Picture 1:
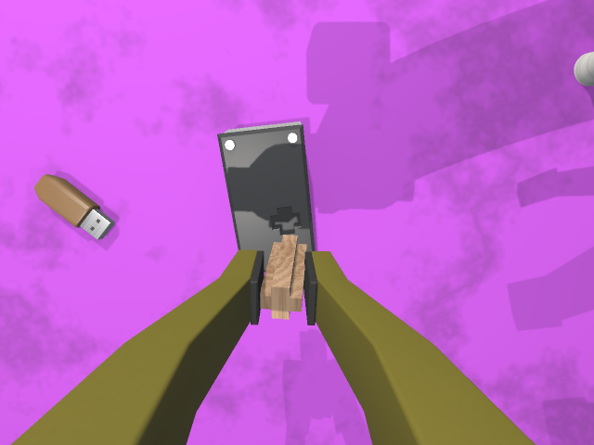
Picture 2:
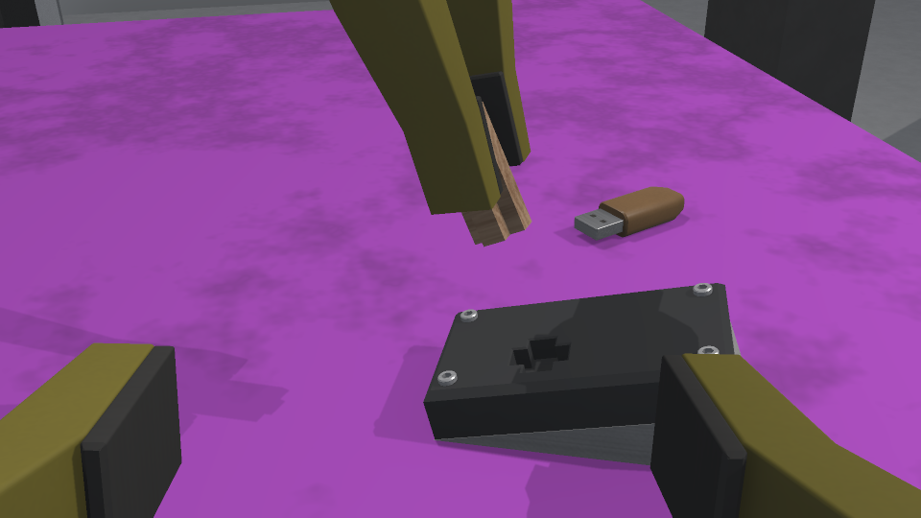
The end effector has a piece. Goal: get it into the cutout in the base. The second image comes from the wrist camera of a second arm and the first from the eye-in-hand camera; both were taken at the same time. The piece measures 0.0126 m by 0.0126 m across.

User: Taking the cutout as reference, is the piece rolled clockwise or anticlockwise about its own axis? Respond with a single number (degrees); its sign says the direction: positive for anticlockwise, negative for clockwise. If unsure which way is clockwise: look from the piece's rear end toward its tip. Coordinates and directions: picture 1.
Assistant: -8
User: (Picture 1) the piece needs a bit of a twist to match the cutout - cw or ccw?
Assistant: ccw
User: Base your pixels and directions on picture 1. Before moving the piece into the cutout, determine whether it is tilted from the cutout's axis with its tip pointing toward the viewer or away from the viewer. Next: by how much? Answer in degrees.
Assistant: 12 degrees toward
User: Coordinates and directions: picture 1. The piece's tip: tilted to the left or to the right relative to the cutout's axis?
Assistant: right
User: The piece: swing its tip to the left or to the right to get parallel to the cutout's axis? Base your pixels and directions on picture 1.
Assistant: left
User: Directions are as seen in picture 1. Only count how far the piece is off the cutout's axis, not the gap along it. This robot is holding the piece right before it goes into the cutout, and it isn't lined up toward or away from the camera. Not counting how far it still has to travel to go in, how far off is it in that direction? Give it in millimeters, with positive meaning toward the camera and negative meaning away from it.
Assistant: -0.9 mm
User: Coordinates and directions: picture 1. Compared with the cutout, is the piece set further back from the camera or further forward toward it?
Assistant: Further back
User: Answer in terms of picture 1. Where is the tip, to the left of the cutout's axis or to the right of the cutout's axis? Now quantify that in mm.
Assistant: 1.7 mm right
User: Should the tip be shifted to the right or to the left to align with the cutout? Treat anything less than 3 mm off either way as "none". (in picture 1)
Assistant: none
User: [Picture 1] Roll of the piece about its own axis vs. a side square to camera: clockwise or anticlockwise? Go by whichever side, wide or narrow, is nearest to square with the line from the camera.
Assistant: anticlockwise
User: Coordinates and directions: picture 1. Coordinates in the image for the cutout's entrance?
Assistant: x=286, y=221
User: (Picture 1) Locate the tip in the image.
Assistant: x=290, y=249
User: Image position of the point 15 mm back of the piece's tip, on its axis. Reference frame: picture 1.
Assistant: x=285, y=274
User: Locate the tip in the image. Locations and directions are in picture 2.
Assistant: x=503, y=233
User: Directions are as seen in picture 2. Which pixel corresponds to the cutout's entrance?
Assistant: x=539, y=353
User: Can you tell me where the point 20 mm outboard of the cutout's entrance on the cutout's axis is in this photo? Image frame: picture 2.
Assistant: x=521, y=281
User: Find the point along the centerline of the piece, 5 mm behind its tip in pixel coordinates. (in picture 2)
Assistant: x=495, y=213
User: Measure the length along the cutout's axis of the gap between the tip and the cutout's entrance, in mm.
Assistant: 33.6
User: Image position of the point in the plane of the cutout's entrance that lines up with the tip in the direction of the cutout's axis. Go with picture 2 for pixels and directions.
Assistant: x=533, y=358
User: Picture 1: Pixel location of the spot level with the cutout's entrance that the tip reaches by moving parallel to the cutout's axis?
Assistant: x=289, y=223
